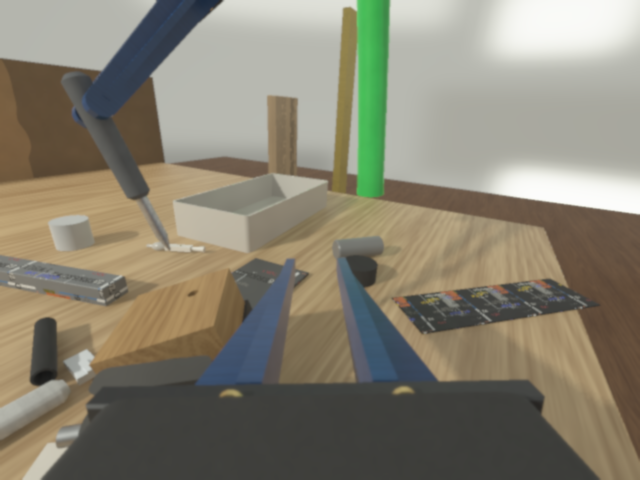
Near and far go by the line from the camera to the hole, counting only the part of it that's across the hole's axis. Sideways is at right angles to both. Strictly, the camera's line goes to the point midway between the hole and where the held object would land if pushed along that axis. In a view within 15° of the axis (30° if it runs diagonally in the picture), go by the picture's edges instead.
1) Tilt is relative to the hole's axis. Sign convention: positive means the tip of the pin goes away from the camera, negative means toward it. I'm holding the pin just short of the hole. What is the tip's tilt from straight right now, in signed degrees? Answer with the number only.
-2.3
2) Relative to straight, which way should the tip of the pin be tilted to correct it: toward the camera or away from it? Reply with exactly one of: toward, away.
away
